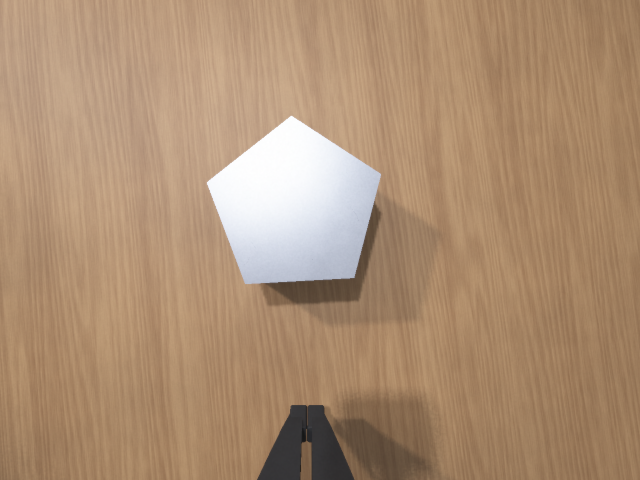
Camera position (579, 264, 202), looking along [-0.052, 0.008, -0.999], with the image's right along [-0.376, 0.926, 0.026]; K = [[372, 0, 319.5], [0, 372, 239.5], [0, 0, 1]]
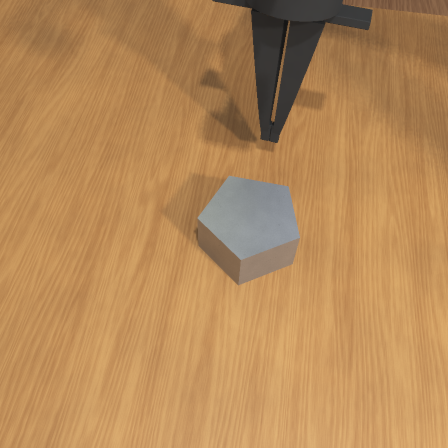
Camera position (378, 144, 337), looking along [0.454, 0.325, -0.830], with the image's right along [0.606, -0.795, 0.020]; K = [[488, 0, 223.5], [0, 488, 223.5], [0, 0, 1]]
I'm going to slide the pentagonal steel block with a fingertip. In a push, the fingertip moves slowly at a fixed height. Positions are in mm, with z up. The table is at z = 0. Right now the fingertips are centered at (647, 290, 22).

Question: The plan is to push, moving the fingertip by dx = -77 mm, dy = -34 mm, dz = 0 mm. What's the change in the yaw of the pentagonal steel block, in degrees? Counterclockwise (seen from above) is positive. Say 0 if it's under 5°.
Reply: 0

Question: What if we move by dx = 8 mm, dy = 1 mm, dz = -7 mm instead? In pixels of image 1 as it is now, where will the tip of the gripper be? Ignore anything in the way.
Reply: (303, 421)
